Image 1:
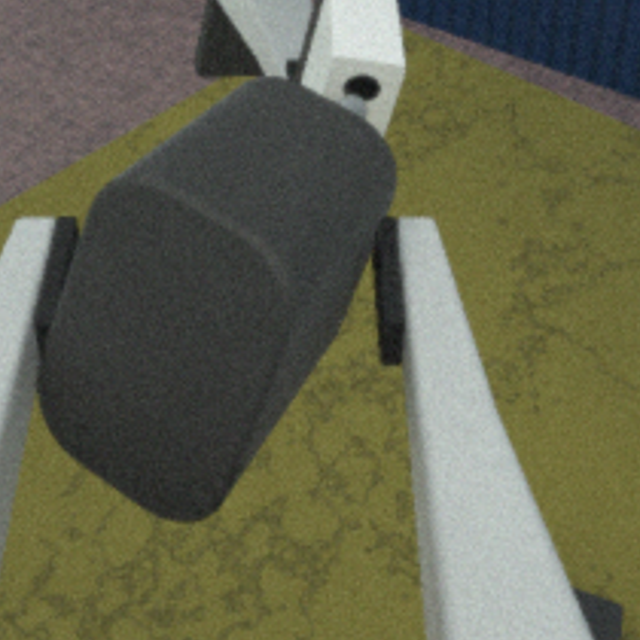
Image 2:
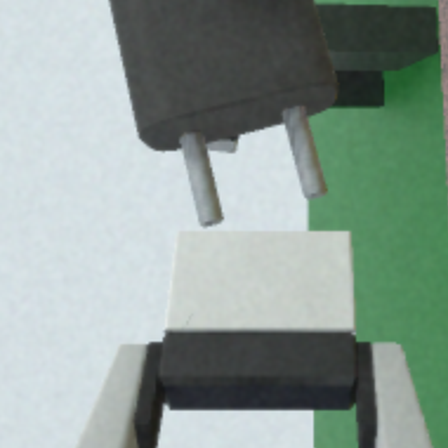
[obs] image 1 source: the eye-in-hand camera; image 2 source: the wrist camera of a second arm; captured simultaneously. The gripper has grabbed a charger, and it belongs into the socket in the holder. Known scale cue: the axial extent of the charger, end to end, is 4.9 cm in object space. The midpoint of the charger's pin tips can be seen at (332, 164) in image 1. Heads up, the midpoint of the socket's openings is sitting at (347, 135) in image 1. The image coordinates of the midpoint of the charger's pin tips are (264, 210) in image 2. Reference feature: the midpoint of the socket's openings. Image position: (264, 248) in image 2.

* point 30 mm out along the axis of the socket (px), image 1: (358, 312)
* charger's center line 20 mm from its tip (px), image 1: (273, 227)
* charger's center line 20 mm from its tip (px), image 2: (238, 104)
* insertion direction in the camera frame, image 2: [0.00, 0.72, -0.69]
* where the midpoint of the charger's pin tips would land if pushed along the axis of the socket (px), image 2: (263, 240)
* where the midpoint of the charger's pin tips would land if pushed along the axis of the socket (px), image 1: (331, 132)

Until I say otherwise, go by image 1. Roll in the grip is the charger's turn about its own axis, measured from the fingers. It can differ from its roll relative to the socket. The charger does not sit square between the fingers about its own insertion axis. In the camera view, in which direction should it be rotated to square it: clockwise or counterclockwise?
Counterclockwise

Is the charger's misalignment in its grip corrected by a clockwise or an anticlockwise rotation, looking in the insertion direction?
Anticlockwise

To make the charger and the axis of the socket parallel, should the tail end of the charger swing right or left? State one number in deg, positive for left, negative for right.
-23

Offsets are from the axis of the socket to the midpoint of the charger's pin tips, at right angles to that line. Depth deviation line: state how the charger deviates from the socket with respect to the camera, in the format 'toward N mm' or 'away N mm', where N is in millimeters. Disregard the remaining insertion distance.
toward 1 mm

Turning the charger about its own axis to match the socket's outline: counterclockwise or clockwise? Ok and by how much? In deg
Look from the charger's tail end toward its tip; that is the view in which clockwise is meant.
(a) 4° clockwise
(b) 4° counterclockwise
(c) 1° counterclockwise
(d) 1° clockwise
b

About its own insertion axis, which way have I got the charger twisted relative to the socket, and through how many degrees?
Clockwise, through 4 degrees.

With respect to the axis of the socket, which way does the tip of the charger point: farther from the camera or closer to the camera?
farther

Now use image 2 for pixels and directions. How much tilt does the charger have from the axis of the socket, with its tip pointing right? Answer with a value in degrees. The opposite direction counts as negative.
16

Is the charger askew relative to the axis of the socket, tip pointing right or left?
right

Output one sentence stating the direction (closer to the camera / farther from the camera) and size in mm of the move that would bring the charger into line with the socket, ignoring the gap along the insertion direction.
Move it 2 mm farther from the camera.

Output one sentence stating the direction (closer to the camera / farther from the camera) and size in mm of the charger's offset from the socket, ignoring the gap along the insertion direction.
The charger is 2 mm closer to the camera.
